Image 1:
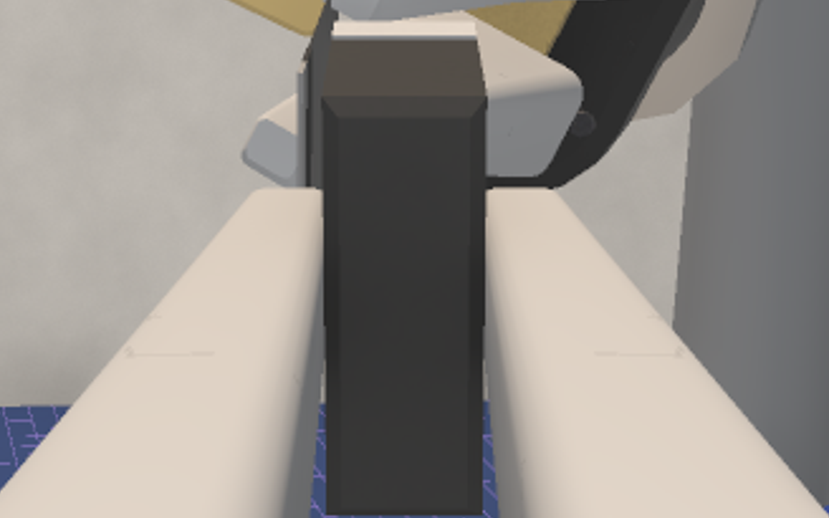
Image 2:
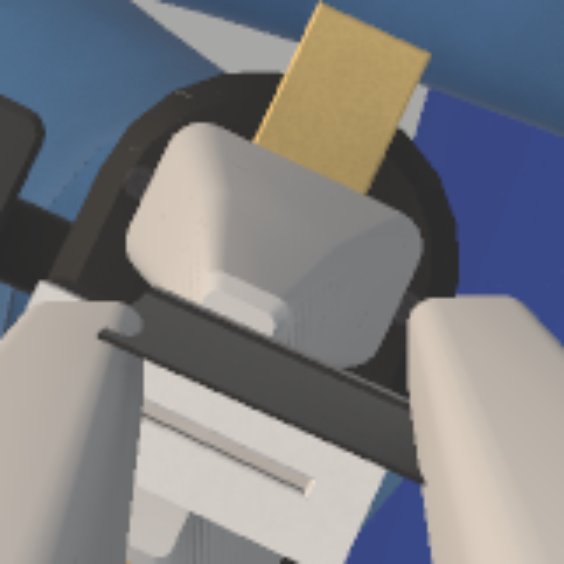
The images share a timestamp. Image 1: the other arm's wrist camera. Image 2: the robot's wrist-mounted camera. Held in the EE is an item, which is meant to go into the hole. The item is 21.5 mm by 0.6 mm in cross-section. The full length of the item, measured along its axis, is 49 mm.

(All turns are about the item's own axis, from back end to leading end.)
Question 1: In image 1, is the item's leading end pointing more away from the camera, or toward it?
toward
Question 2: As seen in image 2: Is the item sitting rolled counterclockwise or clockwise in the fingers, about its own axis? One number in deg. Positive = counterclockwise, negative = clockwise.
-25
